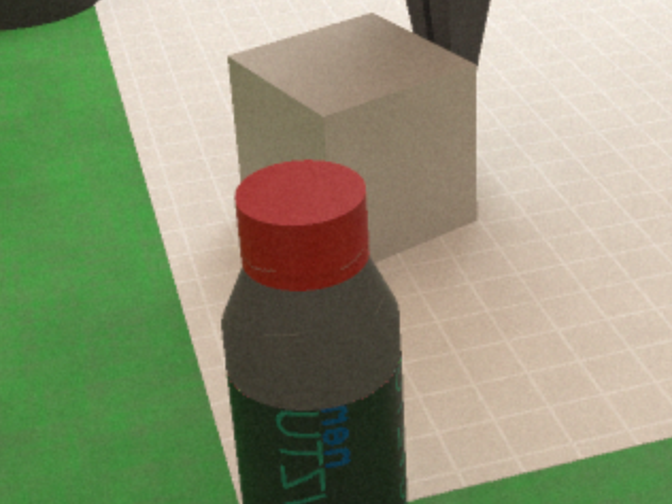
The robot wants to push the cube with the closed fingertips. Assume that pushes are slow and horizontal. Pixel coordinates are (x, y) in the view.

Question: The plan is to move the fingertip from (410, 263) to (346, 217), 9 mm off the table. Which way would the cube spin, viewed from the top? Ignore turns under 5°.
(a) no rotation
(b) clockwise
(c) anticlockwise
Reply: b
